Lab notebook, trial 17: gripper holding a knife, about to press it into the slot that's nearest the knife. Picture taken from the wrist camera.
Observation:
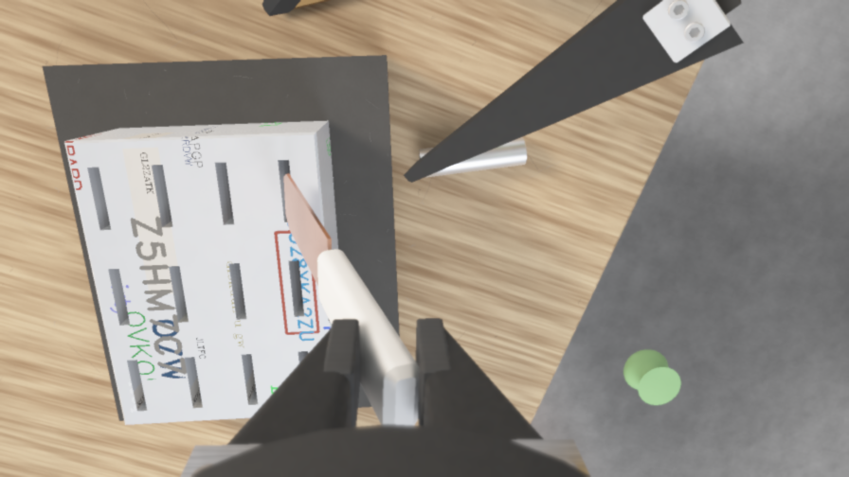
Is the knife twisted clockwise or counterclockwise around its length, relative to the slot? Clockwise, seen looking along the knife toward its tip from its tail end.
clockwise
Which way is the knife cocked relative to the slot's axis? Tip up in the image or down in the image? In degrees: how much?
7° up
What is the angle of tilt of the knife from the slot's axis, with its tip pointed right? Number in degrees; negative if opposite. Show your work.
Tip at (285, 195)
50 mm back along its center line: (313, 243)
If it were straight, that would be at (258, 229)
The difference has a component of 51.5 px right
At about 3.03 px/mm, that's 51.5 / 3.03 = 17.0 mm
Its tail end leans asin(17.0 / 50) = 20° that way, so its tip points left
=> -20
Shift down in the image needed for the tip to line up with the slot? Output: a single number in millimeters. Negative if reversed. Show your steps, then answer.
Tip at (285, 195), slot at (286, 191)
Gap along the axis ≈ 5.7 mm
Pushed straight in, it lands at (287, 192)
Its miss has a component of 0.7 px down in the image
Scale that way ≈ 2.32 px/mm
Offset = 0.7 / 2.32 = 0.3 mm
=> -0.3
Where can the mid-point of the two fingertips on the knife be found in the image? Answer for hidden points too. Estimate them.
(387, 351)
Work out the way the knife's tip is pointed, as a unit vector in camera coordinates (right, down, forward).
[-0.39, -0.39, 0.84]
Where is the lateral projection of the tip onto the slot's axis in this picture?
(284, 194)
